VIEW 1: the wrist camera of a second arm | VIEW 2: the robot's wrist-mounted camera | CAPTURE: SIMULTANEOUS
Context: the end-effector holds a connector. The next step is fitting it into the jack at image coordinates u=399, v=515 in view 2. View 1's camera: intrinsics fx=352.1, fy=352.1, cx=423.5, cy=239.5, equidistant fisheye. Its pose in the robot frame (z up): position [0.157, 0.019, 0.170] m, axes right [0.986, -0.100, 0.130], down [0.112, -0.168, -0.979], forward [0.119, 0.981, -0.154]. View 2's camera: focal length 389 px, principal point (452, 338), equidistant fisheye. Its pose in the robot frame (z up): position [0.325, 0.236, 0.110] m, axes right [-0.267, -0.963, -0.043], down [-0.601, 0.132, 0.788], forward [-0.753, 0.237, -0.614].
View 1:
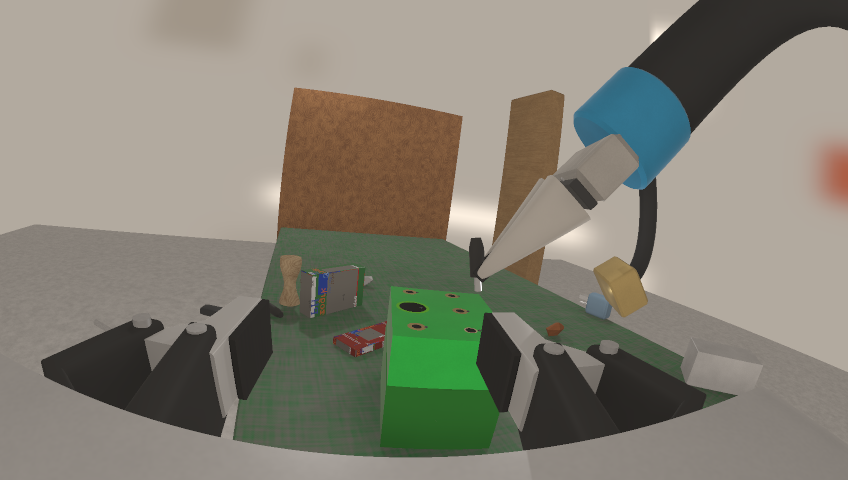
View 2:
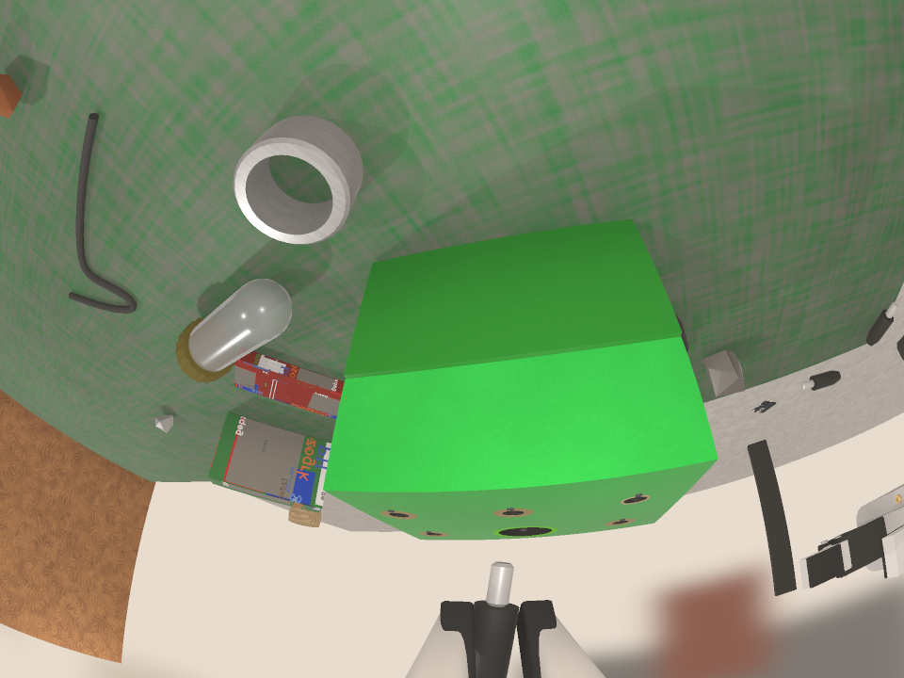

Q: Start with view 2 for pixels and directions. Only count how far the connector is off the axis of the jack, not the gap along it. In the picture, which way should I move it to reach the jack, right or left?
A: left
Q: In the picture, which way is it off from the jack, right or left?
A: right
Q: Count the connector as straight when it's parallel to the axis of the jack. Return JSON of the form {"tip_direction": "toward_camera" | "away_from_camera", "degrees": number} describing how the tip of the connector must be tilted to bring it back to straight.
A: {"tip_direction": "away_from_camera", "degrees": 12.0}
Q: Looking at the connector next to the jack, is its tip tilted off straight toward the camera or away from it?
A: Its tip is tilted off toward the camera.
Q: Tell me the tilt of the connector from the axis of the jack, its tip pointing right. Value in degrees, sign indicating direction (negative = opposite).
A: 5.7
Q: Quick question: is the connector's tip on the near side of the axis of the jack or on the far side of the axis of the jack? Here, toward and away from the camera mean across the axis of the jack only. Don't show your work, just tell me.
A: near side
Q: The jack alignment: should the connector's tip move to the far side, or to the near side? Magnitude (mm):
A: far side, 20 mm
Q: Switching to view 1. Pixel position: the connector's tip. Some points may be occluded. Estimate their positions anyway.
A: (478, 291)
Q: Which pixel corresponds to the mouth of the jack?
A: (451, 295)
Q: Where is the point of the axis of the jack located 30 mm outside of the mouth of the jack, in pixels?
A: (457, 259)
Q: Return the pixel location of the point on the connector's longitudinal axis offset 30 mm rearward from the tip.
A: (476, 249)
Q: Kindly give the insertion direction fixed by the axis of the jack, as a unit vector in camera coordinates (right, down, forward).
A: [-0.13, 0.98, 0.15]
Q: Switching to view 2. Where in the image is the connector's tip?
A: (503, 562)
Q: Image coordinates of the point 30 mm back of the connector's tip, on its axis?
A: (484, 673)
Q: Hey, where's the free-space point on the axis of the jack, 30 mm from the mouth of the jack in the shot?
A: (390, 612)
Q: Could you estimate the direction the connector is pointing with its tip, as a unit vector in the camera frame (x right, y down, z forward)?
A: [0.15, -0.89, 0.43]
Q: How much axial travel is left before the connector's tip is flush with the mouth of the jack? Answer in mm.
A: 15 mm
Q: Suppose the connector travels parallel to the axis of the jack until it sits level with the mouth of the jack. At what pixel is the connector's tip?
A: (503, 504)
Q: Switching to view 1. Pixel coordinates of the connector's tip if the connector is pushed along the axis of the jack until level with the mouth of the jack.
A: (474, 311)
